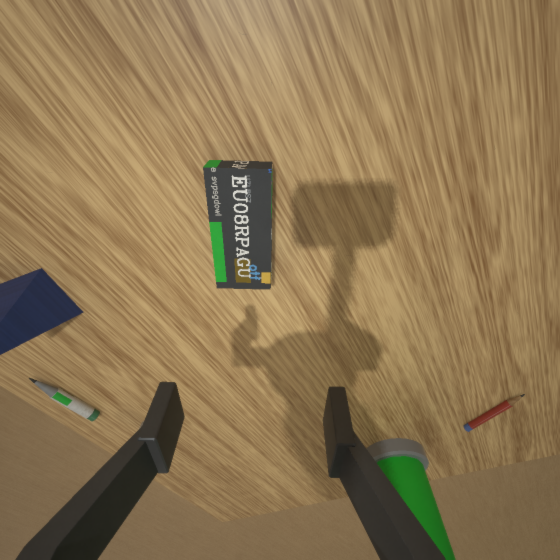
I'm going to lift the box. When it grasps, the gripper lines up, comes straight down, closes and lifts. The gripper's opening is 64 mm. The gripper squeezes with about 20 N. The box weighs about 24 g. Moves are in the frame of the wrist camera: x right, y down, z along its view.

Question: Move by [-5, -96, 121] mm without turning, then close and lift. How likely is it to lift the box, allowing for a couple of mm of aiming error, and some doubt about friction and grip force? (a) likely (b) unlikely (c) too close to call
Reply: b

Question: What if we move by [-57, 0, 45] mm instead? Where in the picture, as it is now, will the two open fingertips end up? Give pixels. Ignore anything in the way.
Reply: [107, 370] and [216, 373]

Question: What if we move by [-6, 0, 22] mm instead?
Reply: [182, 383] and [307, 387]

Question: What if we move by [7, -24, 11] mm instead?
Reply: [203, 341] and [337, 345]

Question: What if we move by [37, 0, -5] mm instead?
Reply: [264, 404] and [414, 409]

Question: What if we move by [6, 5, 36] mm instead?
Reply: [212, 383] and [326, 386]

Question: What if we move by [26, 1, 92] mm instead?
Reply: [256, 353] and [342, 356]

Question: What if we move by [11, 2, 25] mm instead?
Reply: [217, 384] and [338, 388]

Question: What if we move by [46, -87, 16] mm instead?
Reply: [283, 211] and [412, 215]
